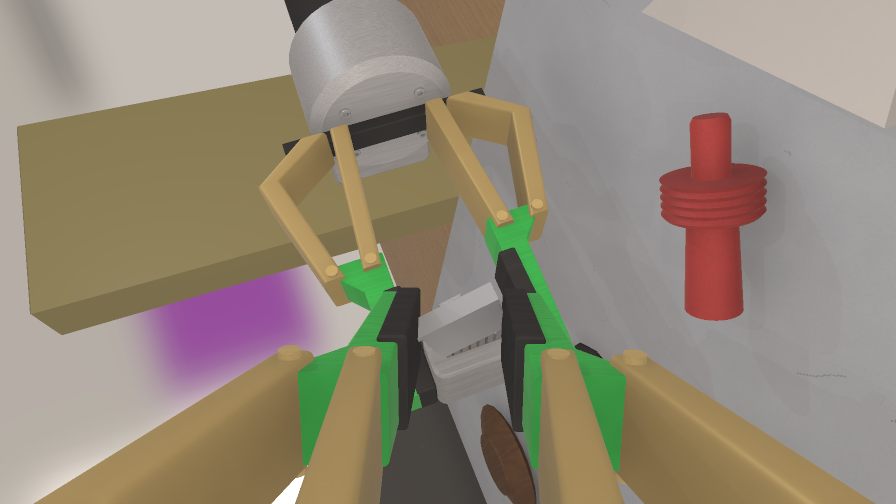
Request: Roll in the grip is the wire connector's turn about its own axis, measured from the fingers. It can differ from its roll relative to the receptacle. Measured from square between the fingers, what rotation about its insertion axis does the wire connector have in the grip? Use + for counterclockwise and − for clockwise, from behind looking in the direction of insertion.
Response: 22°
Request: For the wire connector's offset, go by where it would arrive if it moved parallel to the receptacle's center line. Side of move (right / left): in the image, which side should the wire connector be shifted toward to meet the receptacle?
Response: Right
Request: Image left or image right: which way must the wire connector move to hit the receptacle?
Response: Image right
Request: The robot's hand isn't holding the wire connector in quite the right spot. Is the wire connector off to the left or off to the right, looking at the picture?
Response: It's off to the left.
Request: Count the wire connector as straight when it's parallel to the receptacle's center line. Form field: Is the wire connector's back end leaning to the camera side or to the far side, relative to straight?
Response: The back end leans 2° to the camera side.
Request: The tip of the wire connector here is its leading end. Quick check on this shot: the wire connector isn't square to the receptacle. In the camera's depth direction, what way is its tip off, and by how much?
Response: Away from the camera, 2°
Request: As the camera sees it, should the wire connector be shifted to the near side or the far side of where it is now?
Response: the far side
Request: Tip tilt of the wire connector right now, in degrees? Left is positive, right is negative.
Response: -17°
